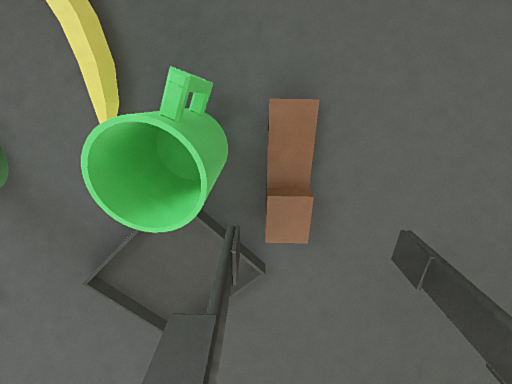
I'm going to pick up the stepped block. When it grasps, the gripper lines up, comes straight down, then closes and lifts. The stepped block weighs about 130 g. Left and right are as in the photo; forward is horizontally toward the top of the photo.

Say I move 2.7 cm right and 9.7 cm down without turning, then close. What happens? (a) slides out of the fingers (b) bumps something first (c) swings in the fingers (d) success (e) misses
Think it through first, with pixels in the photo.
Open fingertips: [274, 183] and [367, 186]
Their height above the table: 1.7 cm
Way in: a finger hits the stepped block at [273, 200].
Answer: b

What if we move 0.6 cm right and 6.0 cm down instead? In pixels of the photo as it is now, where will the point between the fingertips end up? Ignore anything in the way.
[306, 200]

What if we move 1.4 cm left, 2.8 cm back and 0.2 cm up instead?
[292, 280]
